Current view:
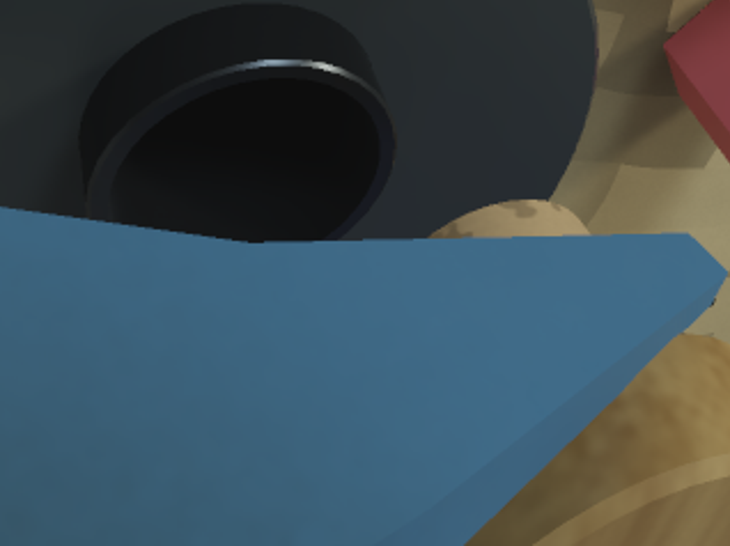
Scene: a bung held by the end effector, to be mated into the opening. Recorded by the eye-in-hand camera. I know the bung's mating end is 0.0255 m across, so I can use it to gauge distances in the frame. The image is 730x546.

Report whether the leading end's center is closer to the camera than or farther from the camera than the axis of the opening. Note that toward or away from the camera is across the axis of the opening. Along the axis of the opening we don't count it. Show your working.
Leading end at (487, 282), opening at (251, 181)
Gap along the axis ≈ 18.0 mm
Pushed straight in, it lands at (432, 157)
Its miss has a component of 46.7 px farther from the camera
Scale that way ≈ 6.54 px/mm
Offset = 46.7 / 6.54 = 7.1 mm
=> Farther
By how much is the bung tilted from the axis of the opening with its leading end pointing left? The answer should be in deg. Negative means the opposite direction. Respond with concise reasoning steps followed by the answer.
Leading end at (487, 282)
20 mm back along its center line: (565, 467)
If it were straight, that would be at (569, 466)
The difference has a component of 4.3 px left
At about 12.29 px/mm, that's 4.3 / 12.29 = 0.3 mm
Its tail end leans asin(0.3 / 20) = 1° that way, so its leading end points right
=> -1
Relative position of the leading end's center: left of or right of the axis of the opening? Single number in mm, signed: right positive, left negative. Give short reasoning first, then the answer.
Leading end at (487, 282), opening at (251, 181)
Gap along the axis ≈ 18.0 mm
Pushed straight in, it lands at (432, 157)
Its miss has a component of 178.0 px right
Scale that way ≈ 9.97 px/mm
Offset = 178.0 / 9.97 = 17.9 mm
=> 17.9
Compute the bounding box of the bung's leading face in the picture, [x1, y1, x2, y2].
[379, 200, 587, 361]
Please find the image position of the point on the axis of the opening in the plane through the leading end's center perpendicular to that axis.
(288, 323)
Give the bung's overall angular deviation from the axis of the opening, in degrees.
1
